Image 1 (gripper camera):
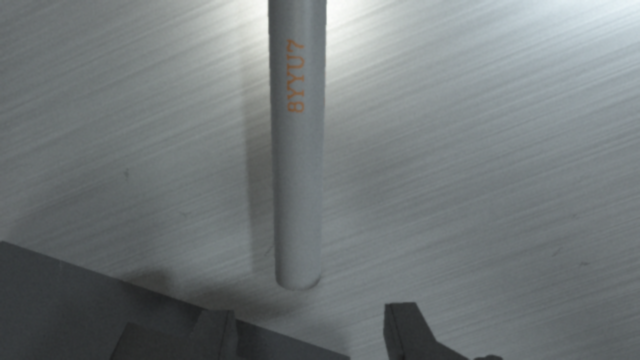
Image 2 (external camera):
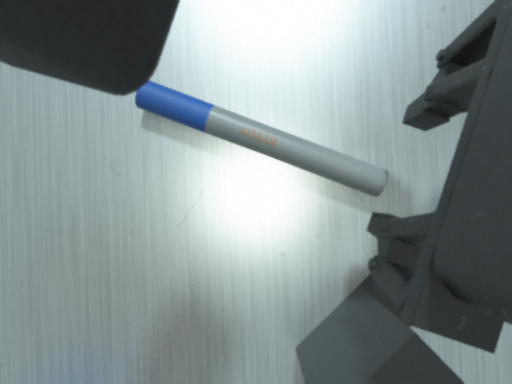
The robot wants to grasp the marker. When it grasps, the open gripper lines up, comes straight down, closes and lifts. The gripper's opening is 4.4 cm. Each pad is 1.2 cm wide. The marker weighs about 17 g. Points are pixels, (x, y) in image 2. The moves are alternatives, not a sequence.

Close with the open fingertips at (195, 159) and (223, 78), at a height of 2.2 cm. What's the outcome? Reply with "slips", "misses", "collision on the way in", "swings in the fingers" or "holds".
misses

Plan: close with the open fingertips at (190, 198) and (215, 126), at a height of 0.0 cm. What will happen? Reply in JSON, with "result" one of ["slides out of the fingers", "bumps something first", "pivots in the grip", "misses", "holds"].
{"result": "bumps something first"}

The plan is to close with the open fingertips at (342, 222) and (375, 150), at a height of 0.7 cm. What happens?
It's held firmly, and lifts cleanly.

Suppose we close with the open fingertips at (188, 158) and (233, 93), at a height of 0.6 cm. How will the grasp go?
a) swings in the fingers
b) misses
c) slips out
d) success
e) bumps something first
d

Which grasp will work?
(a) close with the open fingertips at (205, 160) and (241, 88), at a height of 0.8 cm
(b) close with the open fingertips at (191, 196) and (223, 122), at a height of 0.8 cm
(a)

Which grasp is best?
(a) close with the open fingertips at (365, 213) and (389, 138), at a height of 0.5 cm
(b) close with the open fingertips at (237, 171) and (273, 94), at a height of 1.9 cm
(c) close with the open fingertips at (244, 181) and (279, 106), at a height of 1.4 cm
(a)

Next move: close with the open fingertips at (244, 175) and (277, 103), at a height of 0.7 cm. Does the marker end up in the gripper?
Yes

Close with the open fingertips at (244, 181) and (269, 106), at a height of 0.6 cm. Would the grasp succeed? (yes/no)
yes
